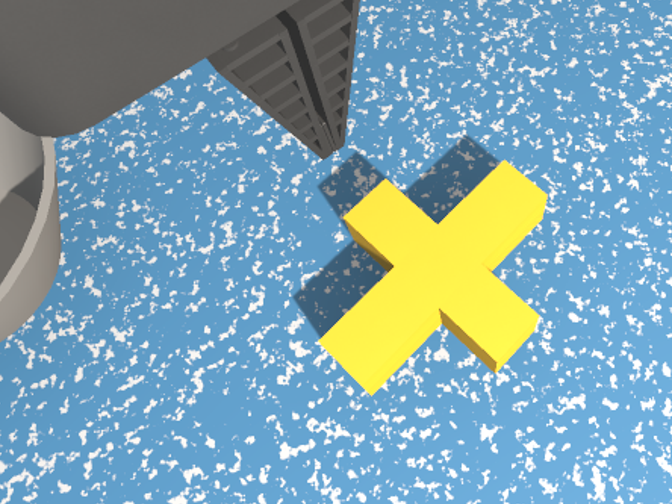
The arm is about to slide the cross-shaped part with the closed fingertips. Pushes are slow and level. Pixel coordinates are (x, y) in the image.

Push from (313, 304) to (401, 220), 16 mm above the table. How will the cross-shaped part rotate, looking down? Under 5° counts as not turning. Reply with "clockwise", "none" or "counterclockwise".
clockwise
